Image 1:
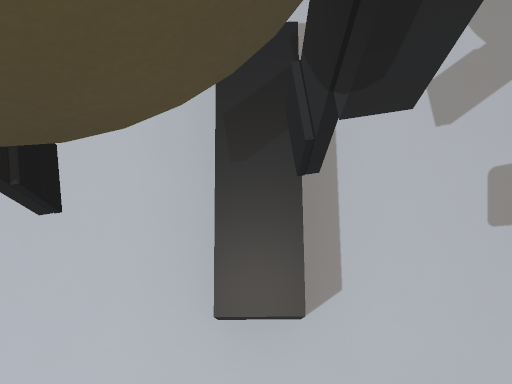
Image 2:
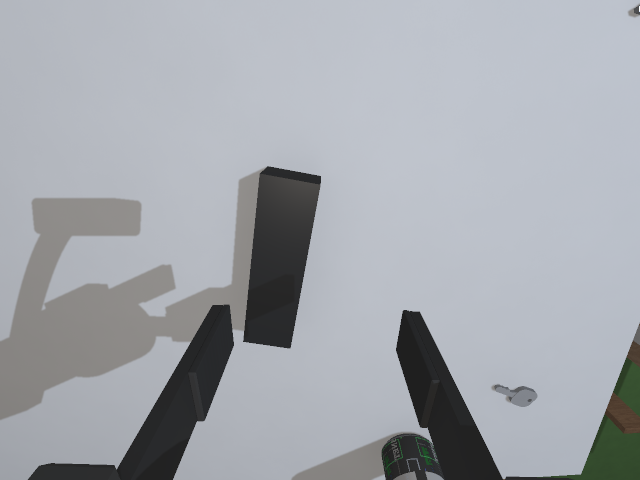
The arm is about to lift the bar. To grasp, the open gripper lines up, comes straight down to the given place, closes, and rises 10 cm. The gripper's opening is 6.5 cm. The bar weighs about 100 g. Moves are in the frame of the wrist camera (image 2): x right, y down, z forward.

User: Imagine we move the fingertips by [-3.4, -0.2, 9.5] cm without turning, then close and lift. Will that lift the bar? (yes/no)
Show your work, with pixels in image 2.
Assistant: Open fingertips: [226, 282] and [316, 285]
Their height above the table: 1.0 cm
Way in: clear.
The fingers overlap it by 1.6 cm from their tips.
Width at the pads: 3.7 cm
Once gripped, the pads press on it about 5° from head-on.
Weight: about 100 g
Center of mass: [279, 263], 1.9 cm horizontally from the middle of where it's gripped
The pads can hold that.
Answer: yes

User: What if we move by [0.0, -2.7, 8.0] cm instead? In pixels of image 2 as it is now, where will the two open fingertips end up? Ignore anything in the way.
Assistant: [268, 249] and [365, 252]

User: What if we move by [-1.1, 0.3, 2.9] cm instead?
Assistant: [227, 314] and [360, 318]

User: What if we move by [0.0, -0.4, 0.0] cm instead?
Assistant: [232, 314] and [398, 319]

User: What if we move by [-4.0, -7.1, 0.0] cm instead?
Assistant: [128, 144] and [295, 149]
